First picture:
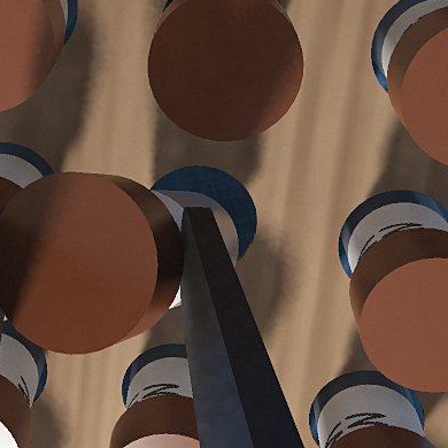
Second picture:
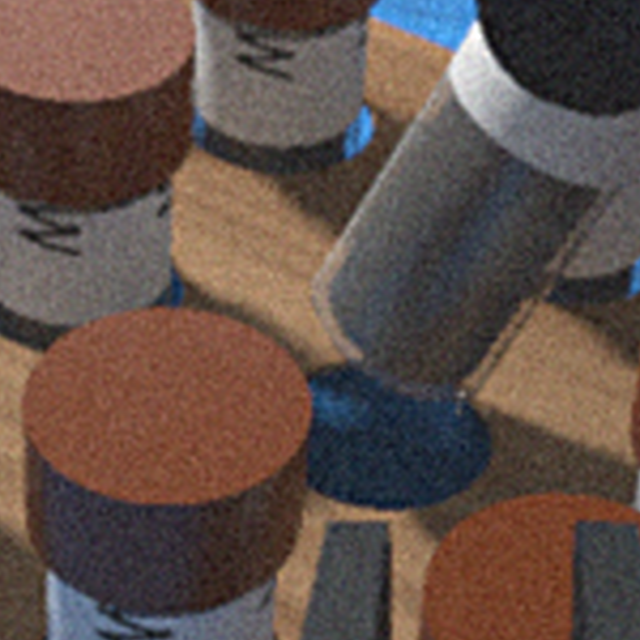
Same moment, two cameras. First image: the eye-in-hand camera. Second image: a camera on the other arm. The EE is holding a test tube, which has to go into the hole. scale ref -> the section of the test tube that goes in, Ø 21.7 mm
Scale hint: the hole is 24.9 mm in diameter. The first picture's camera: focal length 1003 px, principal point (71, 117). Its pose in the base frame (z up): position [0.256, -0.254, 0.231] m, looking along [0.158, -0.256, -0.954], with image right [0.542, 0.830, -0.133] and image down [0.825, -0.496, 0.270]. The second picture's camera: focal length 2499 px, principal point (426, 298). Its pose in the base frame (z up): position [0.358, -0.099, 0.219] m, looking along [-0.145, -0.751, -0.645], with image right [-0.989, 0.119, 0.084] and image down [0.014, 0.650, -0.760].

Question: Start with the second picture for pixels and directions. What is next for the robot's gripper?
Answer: Tilt the test tube's rear end 23° left and 6° to the near side, pivoting on its tip. Move the test tube 2 mm to the near side. Then slide it straight in.
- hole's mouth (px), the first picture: (198, 220)
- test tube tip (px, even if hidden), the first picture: (186, 244)
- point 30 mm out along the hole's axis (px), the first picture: (196, 280)
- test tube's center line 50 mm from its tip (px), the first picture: (104, 257)
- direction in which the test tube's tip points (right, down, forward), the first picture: [0.36, 0.08, 0.93]
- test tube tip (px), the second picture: (396, 336)
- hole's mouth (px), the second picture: (383, 431)
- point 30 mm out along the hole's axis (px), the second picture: (404, 220)
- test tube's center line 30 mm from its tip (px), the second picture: (534, 129)
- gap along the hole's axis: 12 mm
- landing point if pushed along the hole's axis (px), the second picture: (387, 418)
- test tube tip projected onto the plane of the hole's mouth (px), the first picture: (188, 222)
